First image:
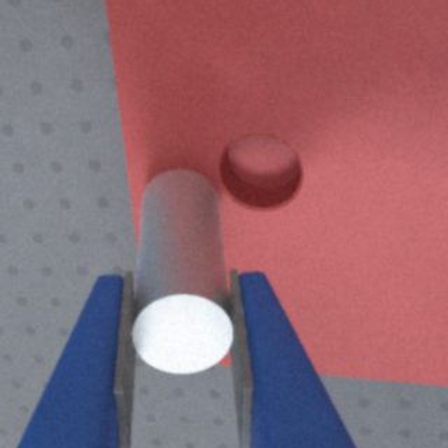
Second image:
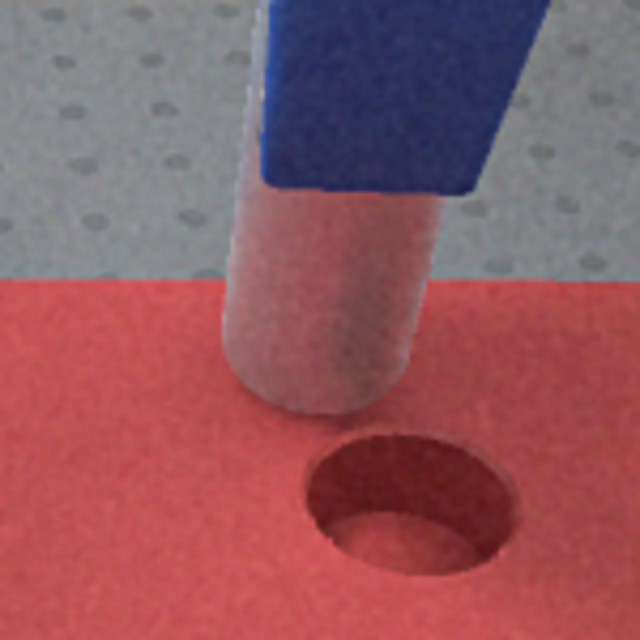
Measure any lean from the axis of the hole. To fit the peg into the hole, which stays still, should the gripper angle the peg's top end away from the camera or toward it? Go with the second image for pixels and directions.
Angle the top end 14 degrees away from the camera.
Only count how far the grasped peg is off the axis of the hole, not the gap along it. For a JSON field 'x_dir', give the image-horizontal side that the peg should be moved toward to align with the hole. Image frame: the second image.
right
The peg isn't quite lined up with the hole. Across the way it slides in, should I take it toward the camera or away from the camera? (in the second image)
toward
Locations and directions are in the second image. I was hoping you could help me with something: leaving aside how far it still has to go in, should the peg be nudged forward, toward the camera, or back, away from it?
forward
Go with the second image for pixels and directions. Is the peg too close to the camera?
No.
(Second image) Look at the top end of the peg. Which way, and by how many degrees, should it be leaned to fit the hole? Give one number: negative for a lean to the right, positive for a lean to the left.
+2°
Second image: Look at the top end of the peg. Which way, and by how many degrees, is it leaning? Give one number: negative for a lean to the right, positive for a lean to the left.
-2°
